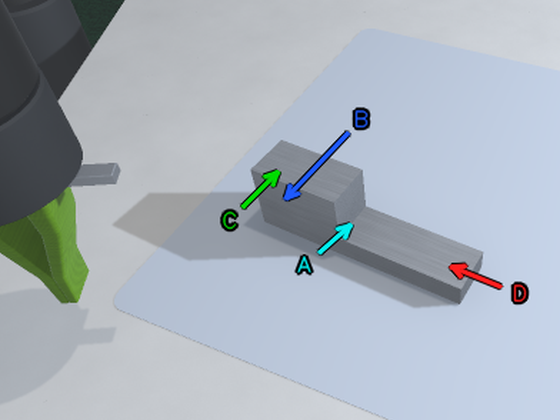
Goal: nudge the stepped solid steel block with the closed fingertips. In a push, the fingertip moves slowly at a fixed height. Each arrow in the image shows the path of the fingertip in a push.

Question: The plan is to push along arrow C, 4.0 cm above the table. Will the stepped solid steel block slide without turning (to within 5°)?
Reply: No.
